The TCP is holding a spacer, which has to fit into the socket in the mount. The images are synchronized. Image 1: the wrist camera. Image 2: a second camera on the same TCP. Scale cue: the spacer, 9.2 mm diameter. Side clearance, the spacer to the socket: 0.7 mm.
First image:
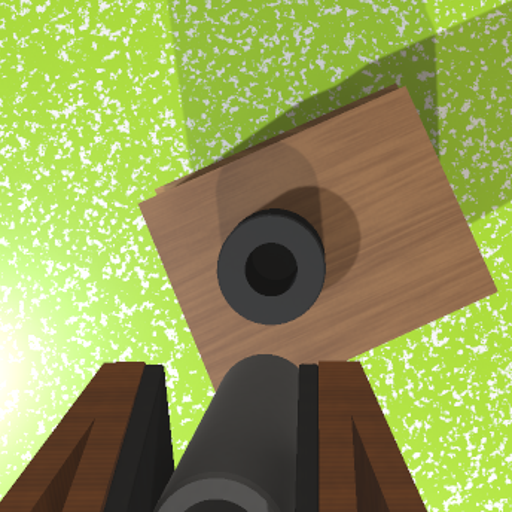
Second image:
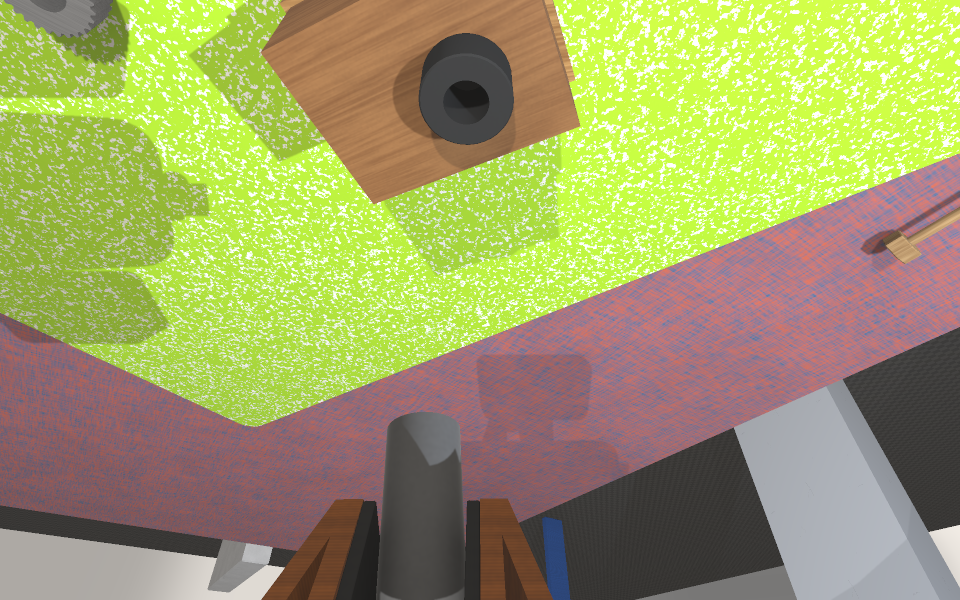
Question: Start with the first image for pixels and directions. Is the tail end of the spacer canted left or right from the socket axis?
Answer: left

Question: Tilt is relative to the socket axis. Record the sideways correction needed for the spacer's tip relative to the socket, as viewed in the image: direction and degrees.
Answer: Left, 3°

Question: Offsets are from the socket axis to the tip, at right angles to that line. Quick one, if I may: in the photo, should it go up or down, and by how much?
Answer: Down, 1.9 mm

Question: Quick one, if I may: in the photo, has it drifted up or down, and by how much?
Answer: Up, 1.9 mm

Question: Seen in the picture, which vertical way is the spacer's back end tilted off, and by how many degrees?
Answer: Down, 2°

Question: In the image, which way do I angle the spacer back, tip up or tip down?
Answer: Tip down
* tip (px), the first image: (265, 404)
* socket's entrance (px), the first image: (271, 269)
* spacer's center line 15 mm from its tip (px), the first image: (238, 483)
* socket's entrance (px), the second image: (466, 103)
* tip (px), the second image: (423, 430)
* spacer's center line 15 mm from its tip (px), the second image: (422, 558)
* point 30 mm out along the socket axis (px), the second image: (464, 180)
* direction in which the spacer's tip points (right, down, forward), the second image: [-0.07, -0.73, 0.68]
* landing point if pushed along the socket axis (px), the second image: (447, 111)
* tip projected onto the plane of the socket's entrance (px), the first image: (292, 259)
